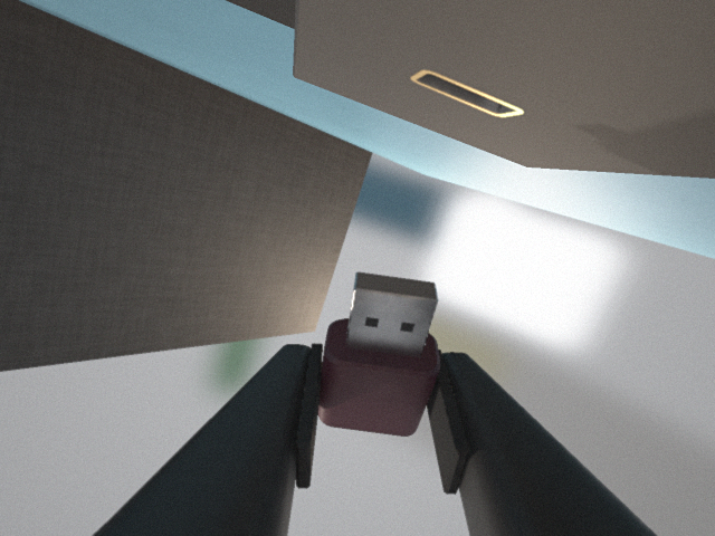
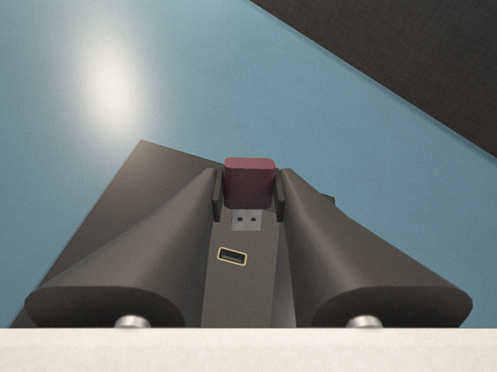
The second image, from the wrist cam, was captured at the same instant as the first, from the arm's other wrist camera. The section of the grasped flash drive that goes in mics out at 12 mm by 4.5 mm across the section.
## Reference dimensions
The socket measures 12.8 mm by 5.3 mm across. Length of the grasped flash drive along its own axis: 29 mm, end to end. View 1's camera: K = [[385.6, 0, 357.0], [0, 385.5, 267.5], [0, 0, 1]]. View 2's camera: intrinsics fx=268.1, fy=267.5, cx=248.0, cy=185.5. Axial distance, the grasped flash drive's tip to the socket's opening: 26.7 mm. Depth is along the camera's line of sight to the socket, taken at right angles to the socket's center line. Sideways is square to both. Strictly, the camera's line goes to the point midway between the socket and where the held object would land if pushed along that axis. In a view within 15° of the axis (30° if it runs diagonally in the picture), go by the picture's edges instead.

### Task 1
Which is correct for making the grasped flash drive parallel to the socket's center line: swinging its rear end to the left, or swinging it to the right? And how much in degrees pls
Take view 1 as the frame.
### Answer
Left, 6°

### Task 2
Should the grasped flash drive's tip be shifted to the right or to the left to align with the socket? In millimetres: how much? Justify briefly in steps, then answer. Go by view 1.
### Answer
Tip at x=396, y=285, socket at x=466, y=95
Gap along the axis ≈ 26.7 mm
Pushed straight in, it lands at x=465, y=95
Its miss has a component of 0.6 px to the left
Scale that way ≈ 7.86 px/mm
Offset = 0.6 / 7.86 = 0.1 mm
Final answer: Right, 0.1 mm

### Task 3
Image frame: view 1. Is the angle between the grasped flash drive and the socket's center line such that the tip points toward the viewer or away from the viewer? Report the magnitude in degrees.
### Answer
Toward, 23°

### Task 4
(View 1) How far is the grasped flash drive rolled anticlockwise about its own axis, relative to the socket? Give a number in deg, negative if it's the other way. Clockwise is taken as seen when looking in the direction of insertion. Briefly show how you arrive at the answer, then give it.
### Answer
Across its tip, its midline runs from x=354, y=279 to x=437, y=290
Matched to the socket, that would run from x=354, y=283 to x=436, y=286
So it's rolled about 9° anticlockwise
Final answer: +9
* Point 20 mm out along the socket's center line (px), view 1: x=412, y=241
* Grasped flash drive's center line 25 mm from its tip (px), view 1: x=371, y=393
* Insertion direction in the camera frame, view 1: [0.31, -0.92, -0.22]
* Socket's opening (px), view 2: x=232, y=256
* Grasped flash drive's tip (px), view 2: x=245, y=227
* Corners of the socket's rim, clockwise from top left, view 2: x=220, y=248, x=245, y=254, x=243, y=264, x=218, y=257
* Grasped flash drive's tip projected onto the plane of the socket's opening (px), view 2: x=232, y=255

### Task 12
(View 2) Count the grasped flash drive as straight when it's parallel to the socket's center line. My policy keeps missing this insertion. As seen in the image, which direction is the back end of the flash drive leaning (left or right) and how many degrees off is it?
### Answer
Left, 17 degrees

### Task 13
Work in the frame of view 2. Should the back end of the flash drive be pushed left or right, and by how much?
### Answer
Right, 17°
